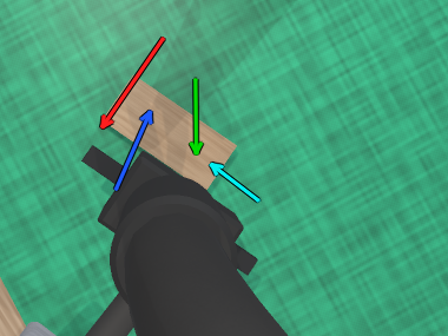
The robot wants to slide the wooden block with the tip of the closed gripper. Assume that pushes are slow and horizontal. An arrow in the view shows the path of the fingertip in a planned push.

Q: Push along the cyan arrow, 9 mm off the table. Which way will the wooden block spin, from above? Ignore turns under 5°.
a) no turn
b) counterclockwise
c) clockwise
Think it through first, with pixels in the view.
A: The push goes from (258, 200) to (211, 164).
In the view, it goes mostly left.
The center of mass is at (169, 132).
The push's line passes through the center of mass.
Pushing left, through the center of mass, slides it with almost no turn.
Answer: a
